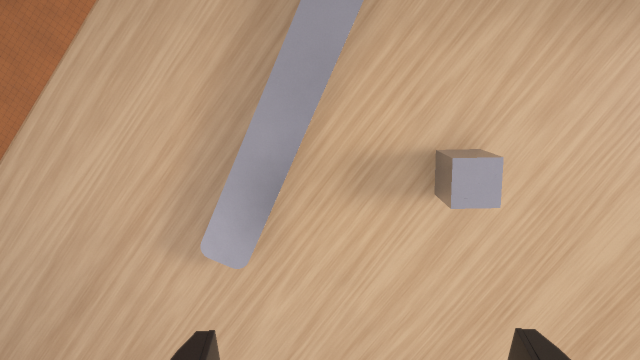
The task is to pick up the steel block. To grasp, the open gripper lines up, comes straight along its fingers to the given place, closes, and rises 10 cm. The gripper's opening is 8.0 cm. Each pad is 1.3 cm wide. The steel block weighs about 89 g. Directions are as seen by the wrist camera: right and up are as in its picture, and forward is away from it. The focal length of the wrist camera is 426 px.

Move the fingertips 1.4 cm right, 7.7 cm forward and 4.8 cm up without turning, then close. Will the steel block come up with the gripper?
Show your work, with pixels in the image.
Open fingertips: (290, 176) and (466, 174)
Their height above the table: 0.6 cm
Way in: a finger hits the steel block at (481, 207).
Answer: No
